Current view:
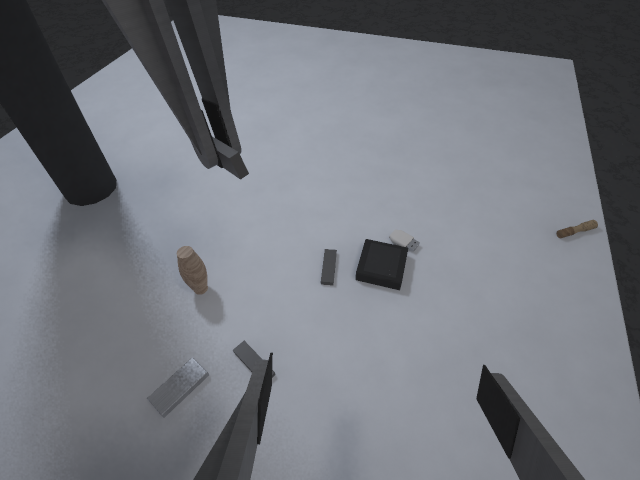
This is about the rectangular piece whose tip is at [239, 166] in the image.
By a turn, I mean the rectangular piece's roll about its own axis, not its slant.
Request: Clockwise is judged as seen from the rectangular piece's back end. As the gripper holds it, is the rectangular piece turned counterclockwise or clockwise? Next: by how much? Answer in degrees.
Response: 9° clockwise
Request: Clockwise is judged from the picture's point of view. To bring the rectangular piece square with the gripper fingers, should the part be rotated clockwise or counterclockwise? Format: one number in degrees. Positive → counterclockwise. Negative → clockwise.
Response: -9
